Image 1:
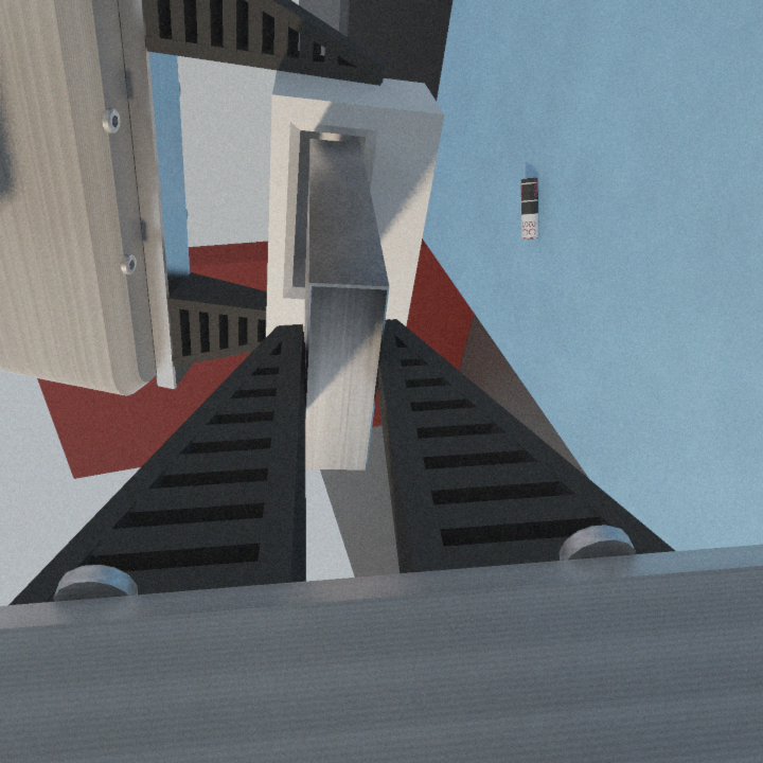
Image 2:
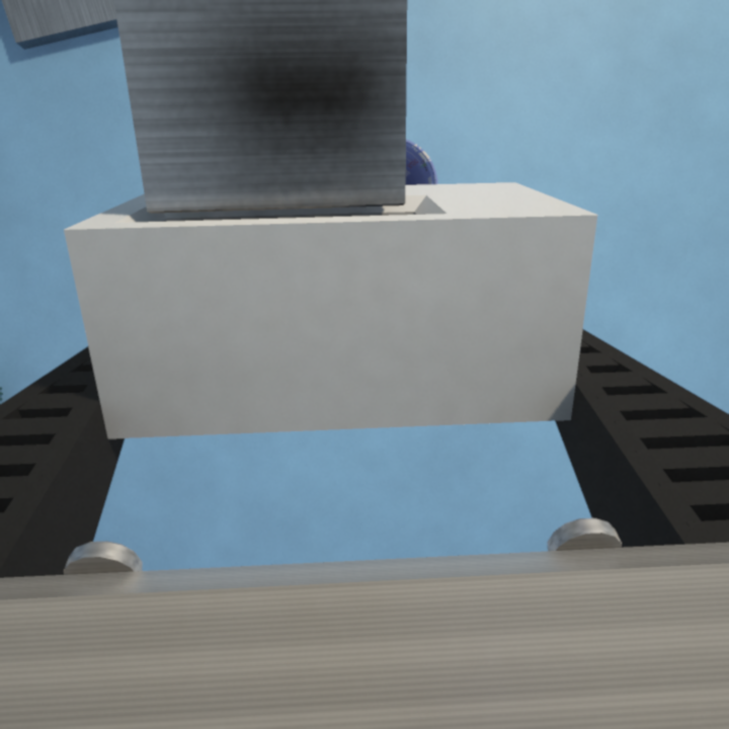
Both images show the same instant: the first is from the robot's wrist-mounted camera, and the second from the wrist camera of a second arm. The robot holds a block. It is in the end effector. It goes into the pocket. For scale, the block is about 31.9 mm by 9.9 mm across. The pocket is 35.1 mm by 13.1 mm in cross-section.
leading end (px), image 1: (330, 217)
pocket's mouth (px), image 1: (326, 220)
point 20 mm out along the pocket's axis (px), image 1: (328, 263)
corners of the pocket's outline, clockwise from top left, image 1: (300, 132), (366, 140), (348, 294), (291, 291)
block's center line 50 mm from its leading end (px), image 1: (339, 352)
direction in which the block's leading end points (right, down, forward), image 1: [-0.09, -0.60, 0.79]
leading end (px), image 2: (280, 204)
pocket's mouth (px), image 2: (287, 207)
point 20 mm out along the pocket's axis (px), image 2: (276, 34)
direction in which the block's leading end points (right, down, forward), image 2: [0.02, 0.92, 0.39]
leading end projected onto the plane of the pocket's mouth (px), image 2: (280, 206)
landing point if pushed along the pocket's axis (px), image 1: (330, 216)

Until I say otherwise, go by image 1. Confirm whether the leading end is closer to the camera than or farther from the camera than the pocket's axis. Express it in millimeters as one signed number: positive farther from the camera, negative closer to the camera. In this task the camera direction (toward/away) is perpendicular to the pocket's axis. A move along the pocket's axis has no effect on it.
-0.9

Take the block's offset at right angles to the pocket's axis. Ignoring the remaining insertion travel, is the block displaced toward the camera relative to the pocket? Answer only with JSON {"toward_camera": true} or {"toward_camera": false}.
{"toward_camera": true}

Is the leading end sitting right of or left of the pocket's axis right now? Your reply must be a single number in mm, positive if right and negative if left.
0.9

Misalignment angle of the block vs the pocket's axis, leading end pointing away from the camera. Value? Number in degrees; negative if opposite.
0

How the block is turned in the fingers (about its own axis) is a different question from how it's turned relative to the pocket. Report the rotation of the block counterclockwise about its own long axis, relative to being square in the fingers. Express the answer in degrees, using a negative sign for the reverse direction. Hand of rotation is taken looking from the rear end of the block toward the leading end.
-6

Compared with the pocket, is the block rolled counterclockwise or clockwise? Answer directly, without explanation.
counterclockwise

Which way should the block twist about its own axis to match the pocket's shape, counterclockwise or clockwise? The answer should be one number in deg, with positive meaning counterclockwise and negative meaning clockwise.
-2
